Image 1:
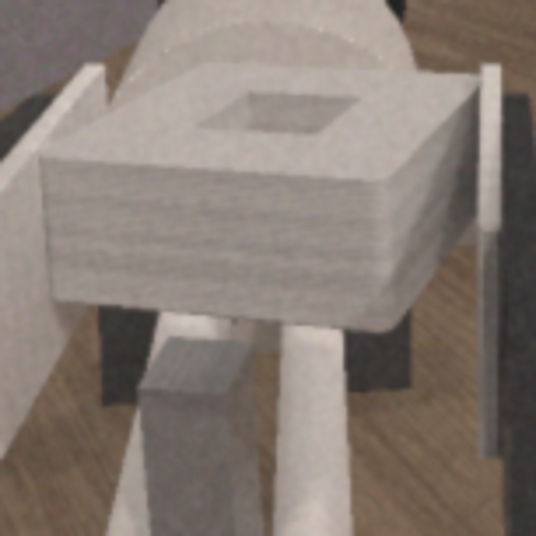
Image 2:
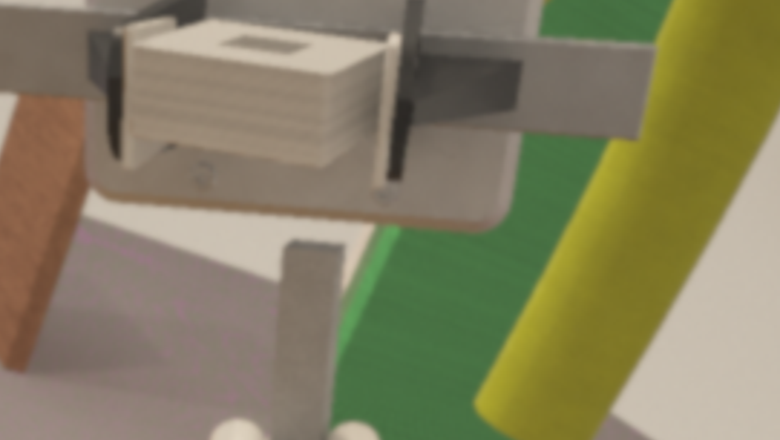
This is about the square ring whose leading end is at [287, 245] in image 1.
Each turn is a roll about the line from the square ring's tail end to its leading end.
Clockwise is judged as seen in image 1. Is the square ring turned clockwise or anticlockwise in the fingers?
Clockwise
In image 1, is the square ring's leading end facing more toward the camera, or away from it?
Away
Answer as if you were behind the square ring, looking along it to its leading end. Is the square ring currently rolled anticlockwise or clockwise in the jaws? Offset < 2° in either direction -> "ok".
Clockwise
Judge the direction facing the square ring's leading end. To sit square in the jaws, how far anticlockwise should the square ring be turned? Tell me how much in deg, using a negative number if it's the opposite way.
-15
